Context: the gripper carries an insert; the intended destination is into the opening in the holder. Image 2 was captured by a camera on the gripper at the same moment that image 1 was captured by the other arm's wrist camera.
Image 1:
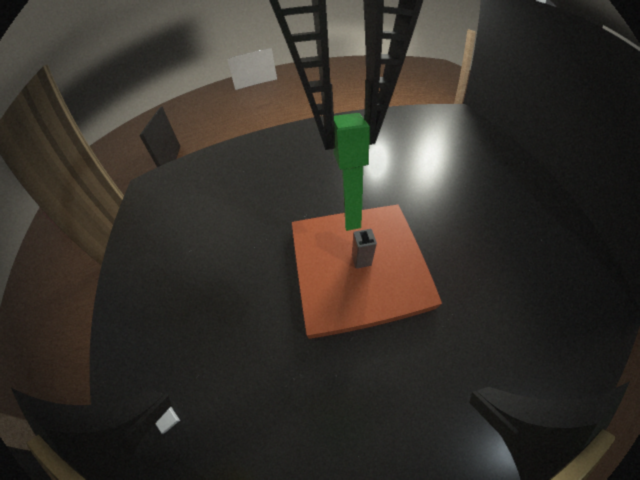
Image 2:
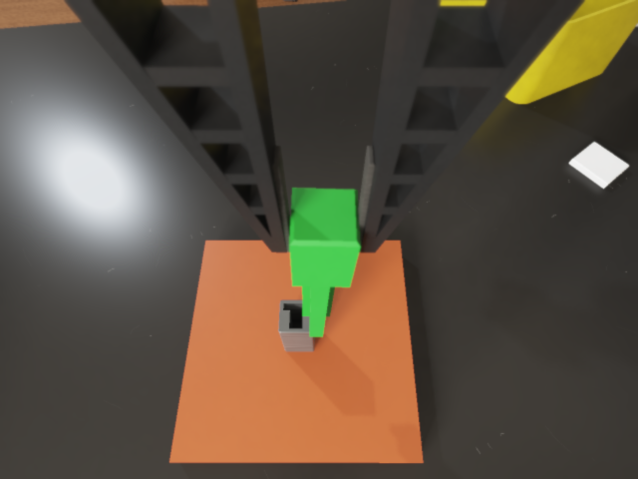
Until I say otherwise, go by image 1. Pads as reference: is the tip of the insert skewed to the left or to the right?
right

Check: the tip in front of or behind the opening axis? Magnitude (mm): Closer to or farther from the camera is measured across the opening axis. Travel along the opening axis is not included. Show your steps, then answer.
Image 1: tip at x=351, y=223, opening at x=365, y=237
Image 2: tip at x=316, y=323, opening at x=296, y=315
Let g be the gap along the axis, d the offset away from image 1's camera, and s the offset to the right in image 1
s ≈ -12.1 mm
In image 1 it looks 9.7 mm out along the axis: 0.59 g + 0.81 d + 0.04 s = 9.7
In image 2 it looks -5.0 mm out along the axis: 0.32 g - 0.81 d + 0.49 s = -5.0
Solving: g = 12.2 mm, d = 3.7 mm
Answer: 3.7 mm behind

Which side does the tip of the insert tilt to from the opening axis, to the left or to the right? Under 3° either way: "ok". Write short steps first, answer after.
Tip at x=351, y=223
50 mm back along its center line: x=351, y=176
If it were straight, that would be at x=354, y=176
The difference has a component of 2.8 px to the left
At about 1.51 px/mm, that's 2.8 / 1.51 = 1.9 mm
Its upper end leans asin(1.9 / 50) = 2° that way, so its tip points to the right
Answer: ok

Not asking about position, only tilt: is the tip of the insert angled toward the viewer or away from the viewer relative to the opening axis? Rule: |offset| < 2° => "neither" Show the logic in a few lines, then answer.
Tip at x=351, y=223
50 mm back along its center line: x=351, y=176
If it were straight, that would be at x=354, y=176
The difference has a component of 0.7 px toward the viewer
At about 0.95 px/mm, that's 0.7 / 0.95 = 0.7 mm
Its upper end leans asin(0.7 / 50) = 1° that way, so its tip points away from the viewer
Answer: neither
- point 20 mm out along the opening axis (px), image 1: x=367, y=222
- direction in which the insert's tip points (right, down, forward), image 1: [0.12, 0.57, 0.81]
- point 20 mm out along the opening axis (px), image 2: x=293, y=301
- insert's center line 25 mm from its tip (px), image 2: x=317, y=304
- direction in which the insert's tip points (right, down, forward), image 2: [-0.04, 0.48, 0.87]
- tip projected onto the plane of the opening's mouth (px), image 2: x=316, y=330
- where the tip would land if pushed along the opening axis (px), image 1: x=351, y=232
